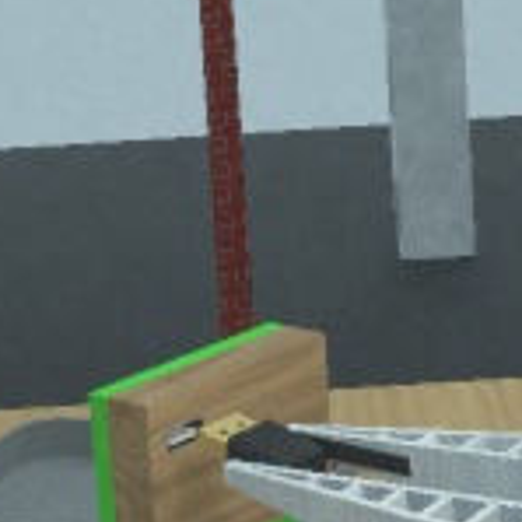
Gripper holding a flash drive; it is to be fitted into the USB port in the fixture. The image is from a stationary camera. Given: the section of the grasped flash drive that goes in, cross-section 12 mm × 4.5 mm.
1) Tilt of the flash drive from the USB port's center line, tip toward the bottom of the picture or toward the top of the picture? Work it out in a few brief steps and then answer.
Tip at [217, 429]
20 mm back along its center line: [272, 457]
If it were straight, that would be at [283, 444]
The difference has a component of 15.8 px toward the bottom of the picture
At about 4.49 px/mm, that's 15.8 / 4.49 = 3.5 mm
Its back end leans asin(3.5 / 20) = 10° that way, so its tip points toward the top of the picture
So: up
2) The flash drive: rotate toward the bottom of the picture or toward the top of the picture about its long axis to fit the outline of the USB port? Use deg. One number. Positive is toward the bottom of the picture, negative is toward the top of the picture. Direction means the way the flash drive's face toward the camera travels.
-5
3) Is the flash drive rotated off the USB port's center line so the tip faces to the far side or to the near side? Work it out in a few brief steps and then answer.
Tip at [217, 429]
20 mm back along its center line: [272, 457]
If it were straight, that would be at [283, 444]
The difference has a component of 5.8 px to the near side
At about 2.73 px/mm, that's 5.8 / 2.73 = 2.1 mm
Its back end leans asin(2.1 / 20) = 6° that way, so its tip points to the far side
So: far side
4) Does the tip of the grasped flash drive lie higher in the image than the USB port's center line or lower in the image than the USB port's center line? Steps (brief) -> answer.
Tip at [217, 429], USB port at [185, 434]
Gap along the axis ≈ 9.9 mm
Pushed straight in, it lands at [186, 421]
Its miss has a component of 12.5 px toward the top of the picture
Scale that way ≈ 4.29 px/mm
Offset = 12.5 / 4.29 = 2.9 mm
So: higher
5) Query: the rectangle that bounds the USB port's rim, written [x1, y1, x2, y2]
[166, 416, 203, 452]
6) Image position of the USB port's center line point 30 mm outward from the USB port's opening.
[281, 457]
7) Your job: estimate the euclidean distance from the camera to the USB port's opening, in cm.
46.8 cm
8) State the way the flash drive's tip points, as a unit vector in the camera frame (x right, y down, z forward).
[-0.63, -0.17, 0.76]
